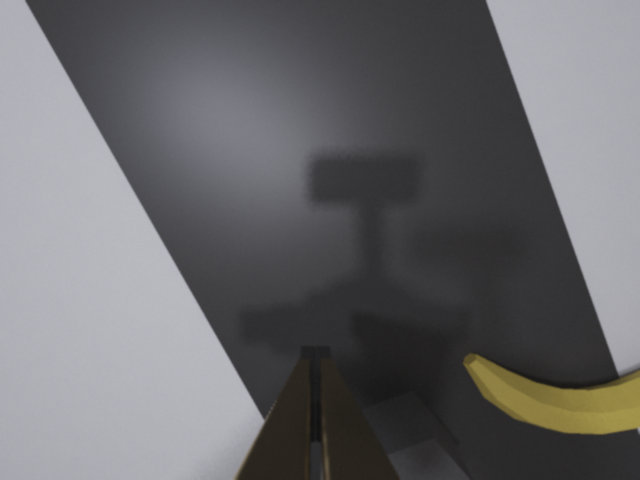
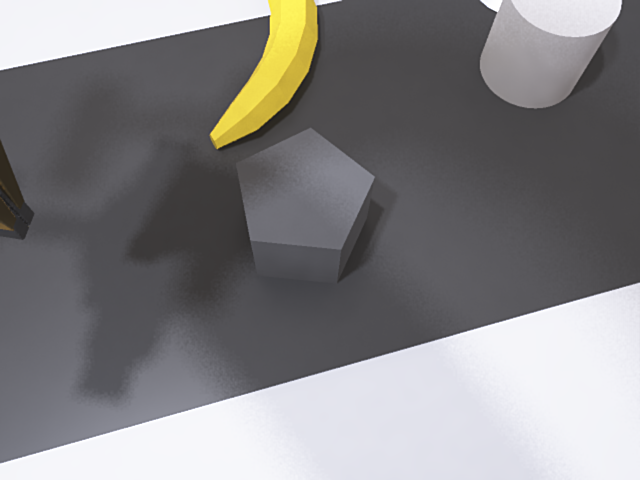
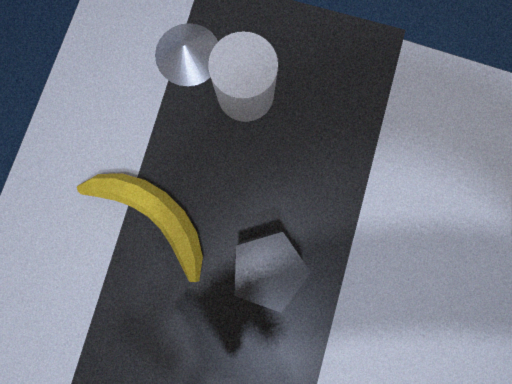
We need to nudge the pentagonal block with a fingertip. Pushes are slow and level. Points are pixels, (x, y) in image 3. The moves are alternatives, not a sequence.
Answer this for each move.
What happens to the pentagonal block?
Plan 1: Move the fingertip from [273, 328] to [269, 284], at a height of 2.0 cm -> It slides along with almost no turn.
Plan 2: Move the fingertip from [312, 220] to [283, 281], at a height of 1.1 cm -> It slides, and turns clockwise by about 30° (seen from above).
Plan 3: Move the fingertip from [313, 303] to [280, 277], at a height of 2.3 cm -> It slides along with almost no turn.
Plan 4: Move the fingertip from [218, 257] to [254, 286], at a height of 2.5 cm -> It slides, and turns counterclockwise by about 35° (seen from above).
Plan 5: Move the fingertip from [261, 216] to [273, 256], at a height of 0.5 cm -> It slides, and turns clockwise by about 20° (seen from above).
